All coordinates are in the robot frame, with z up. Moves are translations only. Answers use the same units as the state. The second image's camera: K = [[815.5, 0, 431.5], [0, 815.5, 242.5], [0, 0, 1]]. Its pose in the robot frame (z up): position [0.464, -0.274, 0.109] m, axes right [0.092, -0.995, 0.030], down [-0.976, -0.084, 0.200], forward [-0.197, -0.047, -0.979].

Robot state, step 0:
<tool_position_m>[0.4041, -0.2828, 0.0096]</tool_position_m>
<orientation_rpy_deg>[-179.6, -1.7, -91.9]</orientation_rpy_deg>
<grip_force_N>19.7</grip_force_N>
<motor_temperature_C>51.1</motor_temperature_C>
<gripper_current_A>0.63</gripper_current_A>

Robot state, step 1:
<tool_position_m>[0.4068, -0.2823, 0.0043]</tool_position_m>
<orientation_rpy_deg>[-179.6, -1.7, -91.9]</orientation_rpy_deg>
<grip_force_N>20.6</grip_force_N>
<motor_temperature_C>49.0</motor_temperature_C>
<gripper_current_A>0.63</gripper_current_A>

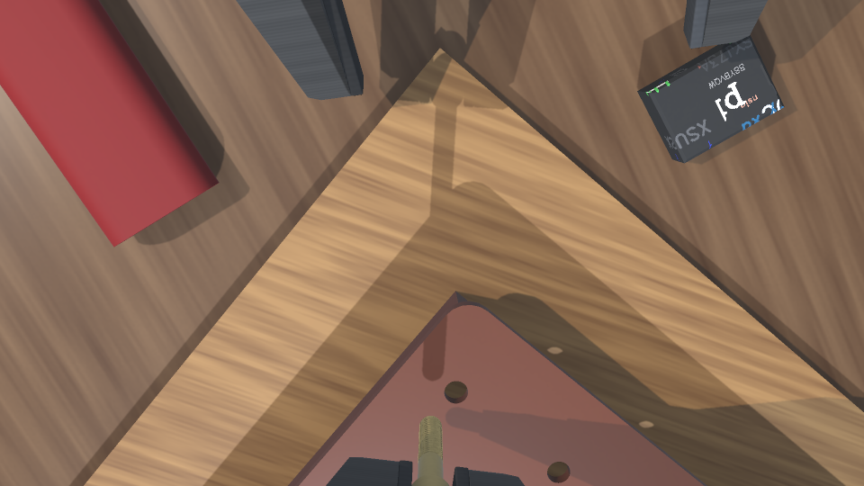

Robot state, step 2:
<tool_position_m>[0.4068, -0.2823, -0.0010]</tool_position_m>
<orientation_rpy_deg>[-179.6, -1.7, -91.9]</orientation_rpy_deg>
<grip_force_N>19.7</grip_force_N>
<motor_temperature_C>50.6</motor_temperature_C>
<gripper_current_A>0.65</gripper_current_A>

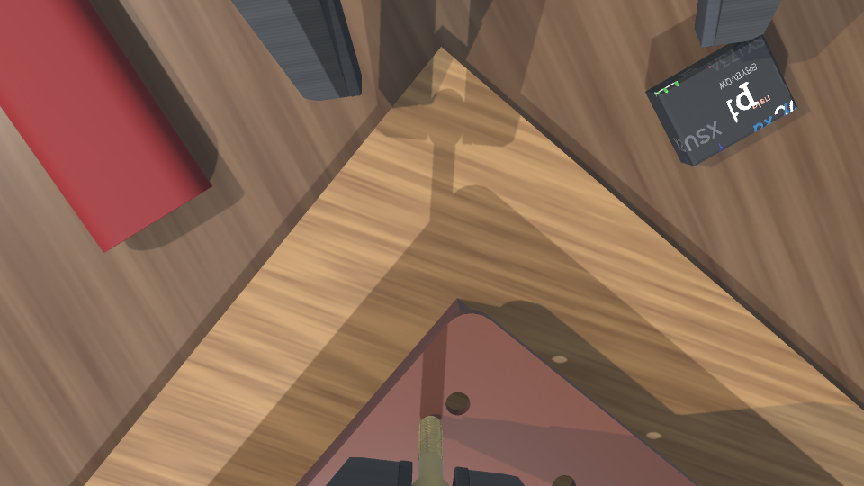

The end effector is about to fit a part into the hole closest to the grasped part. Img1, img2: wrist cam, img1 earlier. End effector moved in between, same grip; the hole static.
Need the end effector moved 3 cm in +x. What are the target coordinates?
[0.4368, -0.2823, -0.0010]
